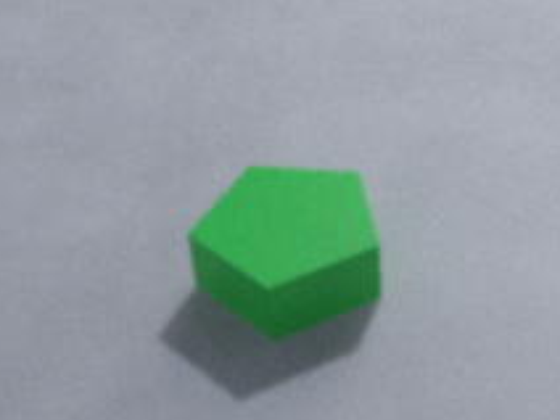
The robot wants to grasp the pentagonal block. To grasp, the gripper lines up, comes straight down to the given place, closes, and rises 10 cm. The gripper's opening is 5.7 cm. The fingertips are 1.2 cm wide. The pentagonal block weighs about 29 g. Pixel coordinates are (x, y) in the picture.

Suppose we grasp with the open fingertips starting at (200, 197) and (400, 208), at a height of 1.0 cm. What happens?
It's held firmly, and lifts cleanly.
